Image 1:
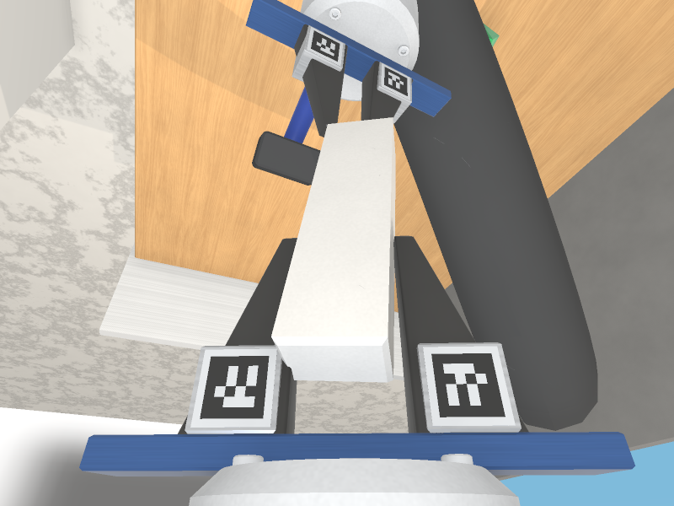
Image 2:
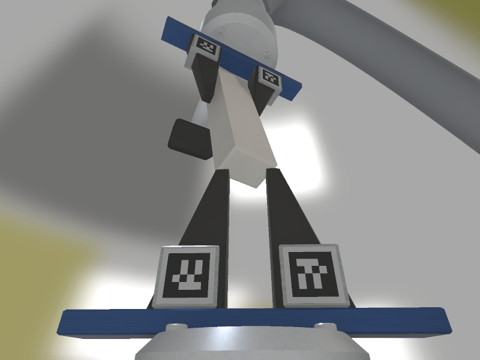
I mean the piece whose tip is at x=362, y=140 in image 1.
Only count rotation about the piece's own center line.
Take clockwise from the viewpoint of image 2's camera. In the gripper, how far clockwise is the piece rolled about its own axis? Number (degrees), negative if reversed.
8
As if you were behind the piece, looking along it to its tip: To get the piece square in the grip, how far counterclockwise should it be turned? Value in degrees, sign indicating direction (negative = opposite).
-8
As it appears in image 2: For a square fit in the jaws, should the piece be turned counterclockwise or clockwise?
Counterclockwise
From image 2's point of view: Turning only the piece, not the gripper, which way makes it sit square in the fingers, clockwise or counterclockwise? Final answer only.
Counterclockwise
